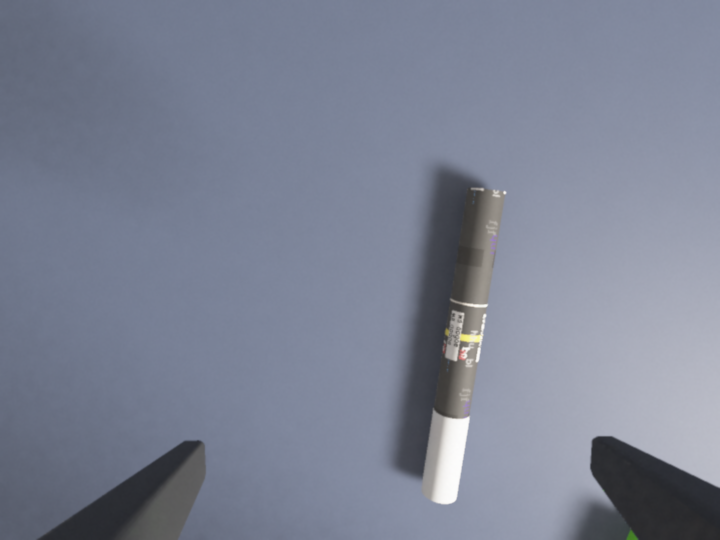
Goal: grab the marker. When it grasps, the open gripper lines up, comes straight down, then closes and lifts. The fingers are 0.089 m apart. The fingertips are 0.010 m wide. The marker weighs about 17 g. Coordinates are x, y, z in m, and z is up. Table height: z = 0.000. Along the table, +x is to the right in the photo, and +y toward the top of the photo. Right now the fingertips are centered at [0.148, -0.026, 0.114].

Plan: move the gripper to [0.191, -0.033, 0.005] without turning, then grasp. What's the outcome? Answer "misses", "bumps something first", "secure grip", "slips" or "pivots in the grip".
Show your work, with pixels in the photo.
Open fingertips: [374, 349] and [570, 347]
Their height above the table: 0.005 m
Way in: clear.
The fingers overlap it by 0.011 m from their tips.
Width at the pads: 0.017 m
Once gripped, the pads press on it about 5° from head-on.
Weight: about 17 g
Center of mass: [461, 348], 0.001 m horizontally from the middle of where it's gripped
The pads can hold that.
Answer: secure grip

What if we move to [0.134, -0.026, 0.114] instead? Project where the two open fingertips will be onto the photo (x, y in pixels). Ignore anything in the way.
[142, 459] and [528, 454]

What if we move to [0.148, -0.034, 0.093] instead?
[229, 448] and [552, 445]

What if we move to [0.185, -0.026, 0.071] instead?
[362, 388] and [642, 386]

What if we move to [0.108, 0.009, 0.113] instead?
[17, 311] and [418, 308]
